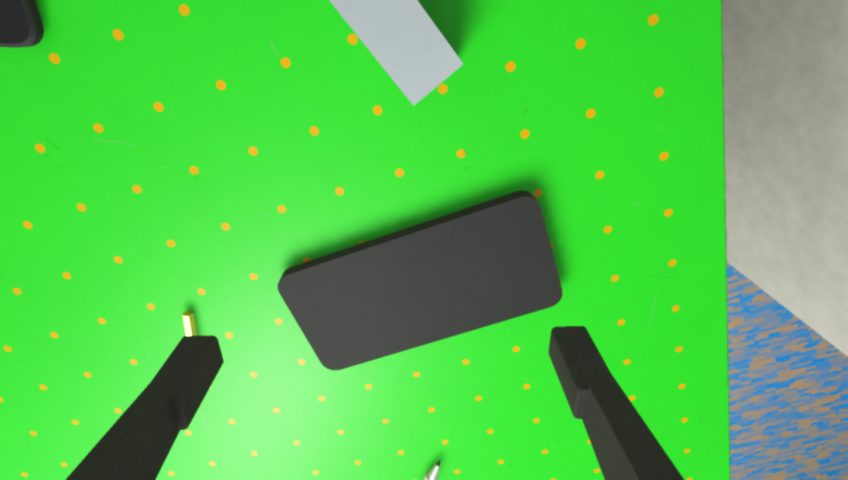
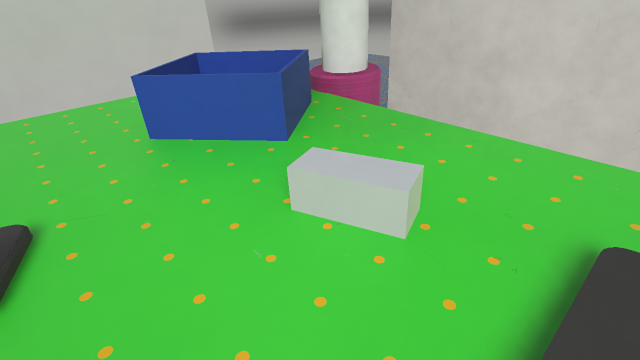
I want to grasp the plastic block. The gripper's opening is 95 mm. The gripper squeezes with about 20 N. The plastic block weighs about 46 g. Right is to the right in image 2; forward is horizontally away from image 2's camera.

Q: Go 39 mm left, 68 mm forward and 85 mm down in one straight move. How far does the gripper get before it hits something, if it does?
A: All the way
